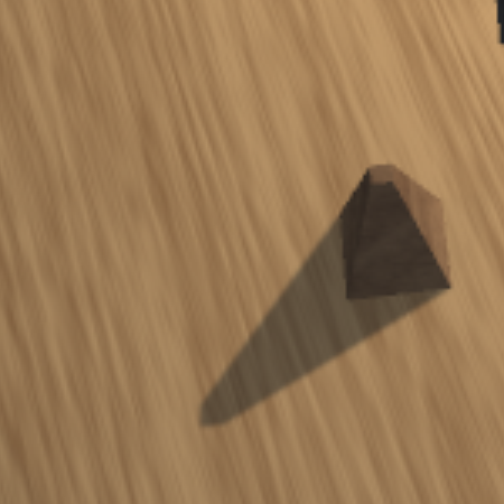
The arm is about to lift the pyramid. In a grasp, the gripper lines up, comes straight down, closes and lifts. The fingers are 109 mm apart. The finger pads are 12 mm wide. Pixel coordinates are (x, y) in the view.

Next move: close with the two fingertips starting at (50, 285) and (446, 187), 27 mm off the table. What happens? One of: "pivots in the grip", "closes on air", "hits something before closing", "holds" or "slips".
holds
